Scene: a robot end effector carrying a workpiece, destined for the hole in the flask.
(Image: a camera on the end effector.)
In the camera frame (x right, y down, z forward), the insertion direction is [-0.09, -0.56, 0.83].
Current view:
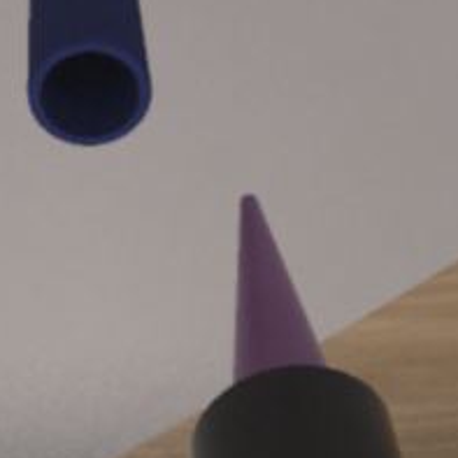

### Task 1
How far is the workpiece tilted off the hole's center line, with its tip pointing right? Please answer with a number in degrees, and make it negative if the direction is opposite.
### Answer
2
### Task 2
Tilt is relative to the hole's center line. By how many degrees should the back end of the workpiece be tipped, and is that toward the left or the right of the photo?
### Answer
2°, toward the right.
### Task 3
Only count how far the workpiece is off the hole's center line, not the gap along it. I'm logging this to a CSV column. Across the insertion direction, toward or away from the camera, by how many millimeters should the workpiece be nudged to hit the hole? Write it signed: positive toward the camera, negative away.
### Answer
15.4
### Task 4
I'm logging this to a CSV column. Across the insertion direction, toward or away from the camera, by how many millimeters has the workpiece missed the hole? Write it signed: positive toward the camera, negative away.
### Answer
-15.4
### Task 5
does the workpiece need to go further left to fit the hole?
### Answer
yes
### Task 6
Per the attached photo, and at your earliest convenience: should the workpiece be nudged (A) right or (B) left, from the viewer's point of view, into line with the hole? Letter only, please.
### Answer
B
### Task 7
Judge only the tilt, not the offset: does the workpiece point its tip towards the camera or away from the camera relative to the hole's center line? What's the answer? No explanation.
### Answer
away
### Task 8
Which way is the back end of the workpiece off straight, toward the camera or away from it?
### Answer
Toward the camera, by 7°.
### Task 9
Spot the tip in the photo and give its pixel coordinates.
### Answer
[248, 202]
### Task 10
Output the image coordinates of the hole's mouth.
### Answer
[89, 95]
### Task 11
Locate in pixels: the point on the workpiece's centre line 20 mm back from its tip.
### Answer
[265, 292]
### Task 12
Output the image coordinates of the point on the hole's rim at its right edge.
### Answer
[139, 87]
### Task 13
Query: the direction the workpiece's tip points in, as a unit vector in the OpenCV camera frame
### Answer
[-0.04, -0.47, 0.88]
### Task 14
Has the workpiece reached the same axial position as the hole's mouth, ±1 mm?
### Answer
no
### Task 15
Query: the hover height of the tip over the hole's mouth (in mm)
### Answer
5.7
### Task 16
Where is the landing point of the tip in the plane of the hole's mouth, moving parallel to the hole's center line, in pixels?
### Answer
[242, 175]
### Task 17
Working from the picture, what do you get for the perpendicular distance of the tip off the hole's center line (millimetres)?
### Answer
23.0
